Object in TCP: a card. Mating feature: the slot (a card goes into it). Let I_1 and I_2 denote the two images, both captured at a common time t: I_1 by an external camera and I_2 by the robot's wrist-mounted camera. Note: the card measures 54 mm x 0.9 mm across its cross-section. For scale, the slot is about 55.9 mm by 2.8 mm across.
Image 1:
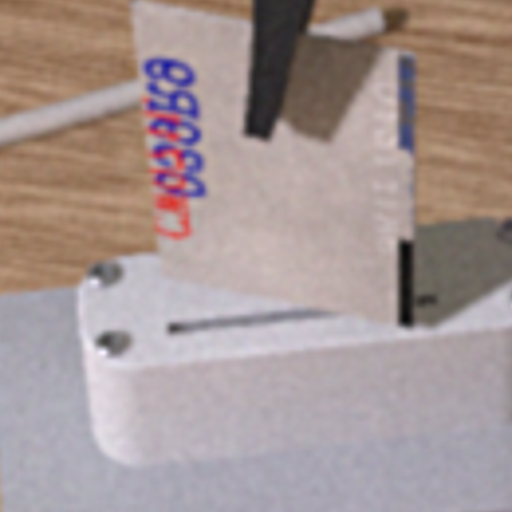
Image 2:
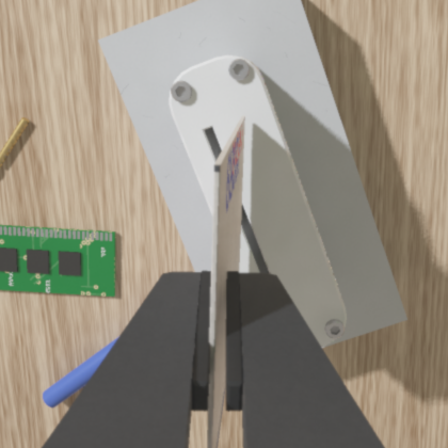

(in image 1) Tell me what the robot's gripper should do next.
Roll the card 22.7° anticlockwise, as seen from its tail end. Shift the card 3.3 mm to the right. Then push it straight in.
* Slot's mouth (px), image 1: (303,312)
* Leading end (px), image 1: (287,301)
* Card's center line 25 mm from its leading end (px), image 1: (283,228)
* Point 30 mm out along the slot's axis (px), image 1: (301,223)
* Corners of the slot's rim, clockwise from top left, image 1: (168,321), (435,292), (437,303), (170,332)
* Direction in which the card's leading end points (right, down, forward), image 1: [0.04, 0.52, 0.86]
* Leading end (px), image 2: (240,206)
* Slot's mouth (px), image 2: (241,213)
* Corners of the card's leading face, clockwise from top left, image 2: (242,120), (245,120), (238,286), (235,286)
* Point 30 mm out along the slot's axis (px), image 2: (237,245)
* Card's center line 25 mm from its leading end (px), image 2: (235,229)
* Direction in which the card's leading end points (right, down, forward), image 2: [0.02, -0.21, 0.98]
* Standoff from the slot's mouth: 3.1 mm
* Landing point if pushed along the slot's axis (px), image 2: (240,203)
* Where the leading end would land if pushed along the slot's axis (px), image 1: (287,310)
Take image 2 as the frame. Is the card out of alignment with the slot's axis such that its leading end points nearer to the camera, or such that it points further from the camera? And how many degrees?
0.8° further
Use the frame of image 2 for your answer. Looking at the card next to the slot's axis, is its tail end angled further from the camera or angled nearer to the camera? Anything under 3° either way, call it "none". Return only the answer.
none
